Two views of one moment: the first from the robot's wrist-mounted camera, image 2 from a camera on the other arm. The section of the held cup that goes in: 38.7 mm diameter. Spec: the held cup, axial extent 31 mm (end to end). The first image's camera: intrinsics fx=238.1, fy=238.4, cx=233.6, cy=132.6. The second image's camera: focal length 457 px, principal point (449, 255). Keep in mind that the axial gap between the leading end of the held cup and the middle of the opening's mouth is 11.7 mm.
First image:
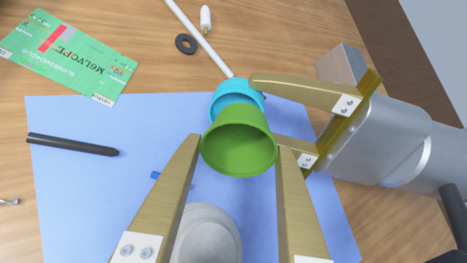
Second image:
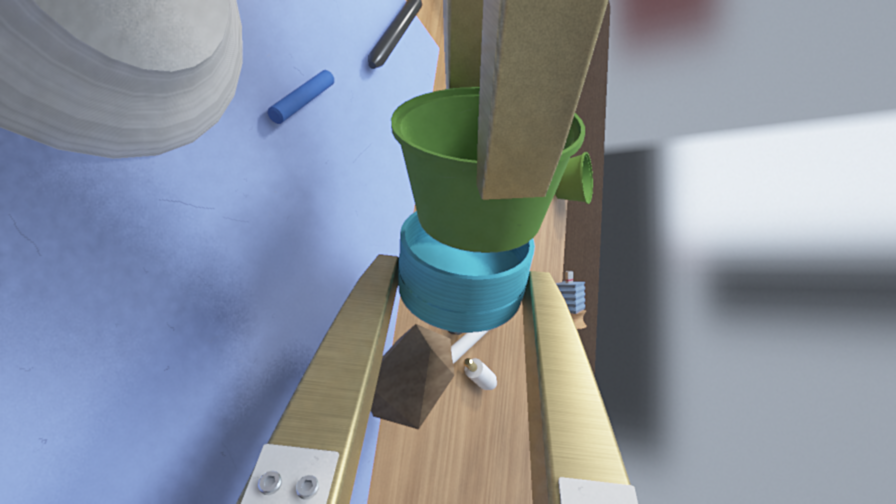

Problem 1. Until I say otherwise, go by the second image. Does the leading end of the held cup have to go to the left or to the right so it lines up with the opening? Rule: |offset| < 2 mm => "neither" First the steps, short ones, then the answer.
Leading end at (479, 215), opening at (467, 236)
Gap along the axis ≈ 11.7 mm
Pushed straight in, it lands at (474, 245)
Its miss has a component of 8.4 px to the right
Scale that way ≈ 2.99 px/mm
Offset = 8.4 / 2.99 = 2.8 mm
Answer: left
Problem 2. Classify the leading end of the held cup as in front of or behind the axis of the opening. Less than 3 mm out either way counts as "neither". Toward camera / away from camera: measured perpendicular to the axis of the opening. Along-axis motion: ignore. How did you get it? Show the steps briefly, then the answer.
The second image: leading end at (479, 215), opening at (467, 236)
The first image: leading end at (241, 123), opening at (235, 115)
Let g be the gap along the axis, d the offset away from the second image's camera, and s the offset to the right in the second image
s ≈ 2.8 mm
In the second image it looks 7.1 mm out along the axis: 0.83 g + 0.56 d - 0.01 s = 7.1
In the first image it looks 5.2 mm across the axis (right is positive): -0.98 d + 0.21 s = 5.2
Solving: g = 11.8 mm, d = -4.7 mm
Answer: in front
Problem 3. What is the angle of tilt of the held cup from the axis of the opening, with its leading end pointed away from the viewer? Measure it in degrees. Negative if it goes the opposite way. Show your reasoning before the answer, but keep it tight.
Leading end at (479, 215)
10 mm back along its center line: (481, 187)
If it were straight, that would be at (483, 186)
The difference has a component of 0.6 px toward the viewer
At about 1.55 px/mm, that's 0.6 / 1.55 = 0.4 mm
Its back end leans asin(0.4 / 10) = 2° that way, so its leading end points away from the viewer
Answer: 2
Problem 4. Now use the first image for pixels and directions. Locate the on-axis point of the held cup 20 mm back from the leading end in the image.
(239, 141)
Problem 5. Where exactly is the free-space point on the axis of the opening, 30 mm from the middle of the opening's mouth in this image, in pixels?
(231, 138)
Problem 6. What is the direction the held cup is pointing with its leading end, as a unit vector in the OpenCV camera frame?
[0.09, -0.65, 0.75]
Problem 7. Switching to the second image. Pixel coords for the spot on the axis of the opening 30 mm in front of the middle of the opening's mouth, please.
(479, 153)
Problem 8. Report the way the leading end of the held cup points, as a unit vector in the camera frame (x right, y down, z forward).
[-0.03, 0.78, 0.62]
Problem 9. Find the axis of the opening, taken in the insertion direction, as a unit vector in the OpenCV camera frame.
[-0.09, 0.80, 0.59]
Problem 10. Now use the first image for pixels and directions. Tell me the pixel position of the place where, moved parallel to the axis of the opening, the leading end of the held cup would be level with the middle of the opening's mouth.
(242, 115)
